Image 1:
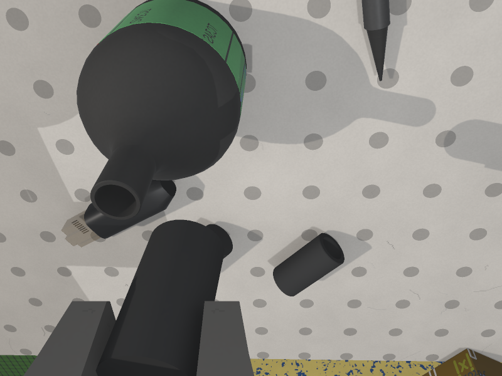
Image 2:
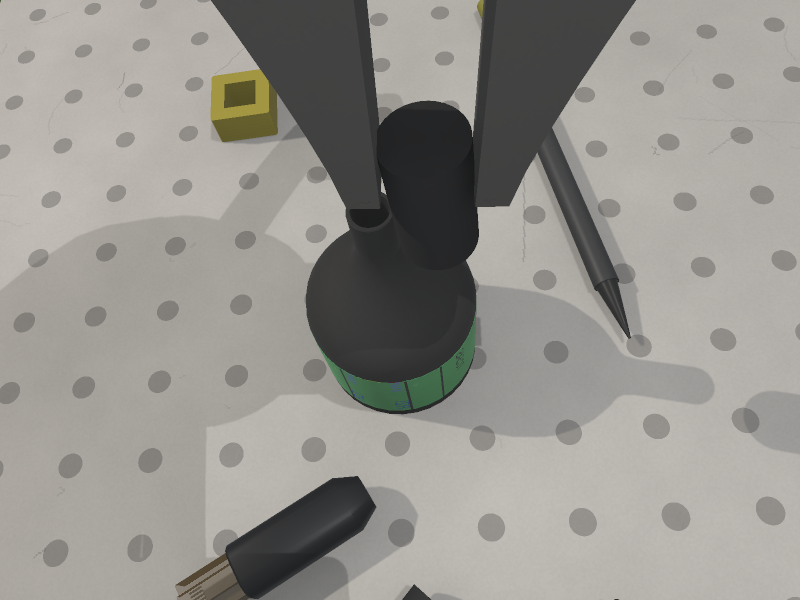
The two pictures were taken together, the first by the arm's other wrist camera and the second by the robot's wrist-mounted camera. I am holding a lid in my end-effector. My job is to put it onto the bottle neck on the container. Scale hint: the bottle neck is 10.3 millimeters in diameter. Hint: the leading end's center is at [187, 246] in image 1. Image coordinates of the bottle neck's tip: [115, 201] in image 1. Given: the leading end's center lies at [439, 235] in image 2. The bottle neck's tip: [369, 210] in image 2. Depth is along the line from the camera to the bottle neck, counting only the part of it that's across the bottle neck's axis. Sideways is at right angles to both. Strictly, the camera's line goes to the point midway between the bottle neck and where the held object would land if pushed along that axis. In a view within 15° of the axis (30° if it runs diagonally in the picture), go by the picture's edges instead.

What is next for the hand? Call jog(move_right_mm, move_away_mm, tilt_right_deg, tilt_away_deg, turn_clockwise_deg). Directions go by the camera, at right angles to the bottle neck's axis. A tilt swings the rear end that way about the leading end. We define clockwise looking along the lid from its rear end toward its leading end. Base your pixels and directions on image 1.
jog(-16.5, -2.9, 3, -1, 0)
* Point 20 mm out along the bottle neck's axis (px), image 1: [78, 278]
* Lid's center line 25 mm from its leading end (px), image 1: [153, 359]
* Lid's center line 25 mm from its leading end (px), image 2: [425, 155]
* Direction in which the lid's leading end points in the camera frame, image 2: [0.14, 0.43, 0.89]
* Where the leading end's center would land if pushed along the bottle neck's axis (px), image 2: [439, 244]
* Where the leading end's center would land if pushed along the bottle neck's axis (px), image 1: [189, 235]
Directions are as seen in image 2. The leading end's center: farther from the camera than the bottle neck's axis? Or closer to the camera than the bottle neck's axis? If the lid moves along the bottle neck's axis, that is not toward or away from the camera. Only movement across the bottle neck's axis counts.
Closer
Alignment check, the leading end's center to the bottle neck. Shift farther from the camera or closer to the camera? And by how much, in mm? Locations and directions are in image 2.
Farther, 10.7 mm
